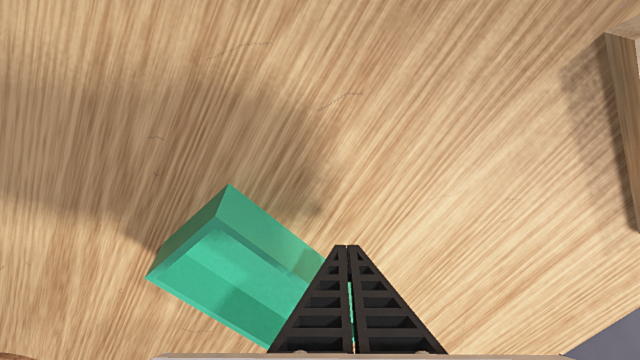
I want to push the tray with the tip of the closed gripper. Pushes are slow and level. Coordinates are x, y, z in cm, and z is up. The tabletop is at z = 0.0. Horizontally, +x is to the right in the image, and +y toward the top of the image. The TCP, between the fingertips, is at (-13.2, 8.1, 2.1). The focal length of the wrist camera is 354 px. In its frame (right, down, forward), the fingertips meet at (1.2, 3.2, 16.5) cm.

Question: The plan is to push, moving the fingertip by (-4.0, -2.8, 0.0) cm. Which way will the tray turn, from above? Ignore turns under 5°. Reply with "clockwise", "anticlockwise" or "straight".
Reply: anticlockwise

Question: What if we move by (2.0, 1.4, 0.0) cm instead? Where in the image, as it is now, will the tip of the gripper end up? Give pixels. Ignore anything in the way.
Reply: (393, 225)
